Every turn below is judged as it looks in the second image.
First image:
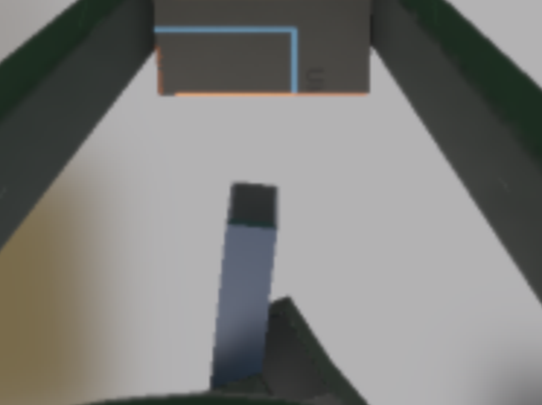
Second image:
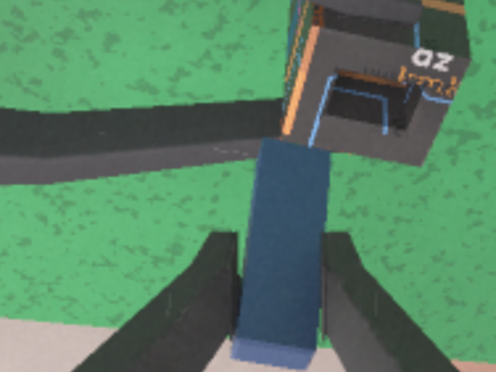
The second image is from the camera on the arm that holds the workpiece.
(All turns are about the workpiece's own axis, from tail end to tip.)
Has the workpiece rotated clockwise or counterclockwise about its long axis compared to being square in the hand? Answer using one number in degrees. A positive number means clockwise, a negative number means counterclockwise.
13

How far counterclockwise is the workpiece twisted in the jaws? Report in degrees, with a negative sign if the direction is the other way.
-13
